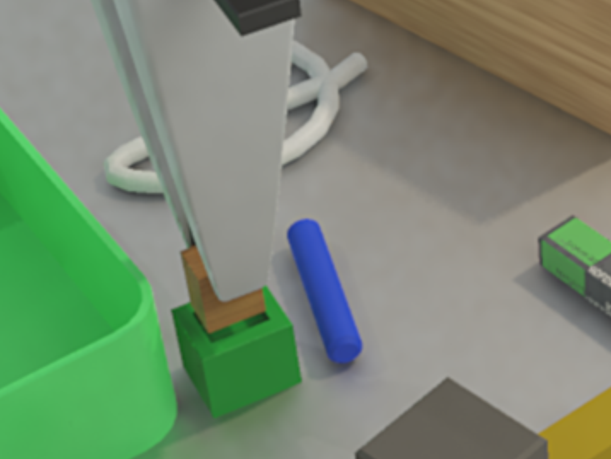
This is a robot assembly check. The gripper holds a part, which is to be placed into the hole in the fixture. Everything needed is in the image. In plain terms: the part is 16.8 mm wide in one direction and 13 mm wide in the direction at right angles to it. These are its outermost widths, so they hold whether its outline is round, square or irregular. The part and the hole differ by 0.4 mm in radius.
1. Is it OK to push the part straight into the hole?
Yes. It's lined up and straight, so slide it straight in.
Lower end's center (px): (228, 307)
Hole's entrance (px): (231, 316)
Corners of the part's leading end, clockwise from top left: (190, 304), (247, 281), (266, 310), (208, 333)
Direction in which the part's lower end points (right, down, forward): [0.09, 0.74, 0.66]
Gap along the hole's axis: 3.4 mm
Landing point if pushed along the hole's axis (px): (229, 316)
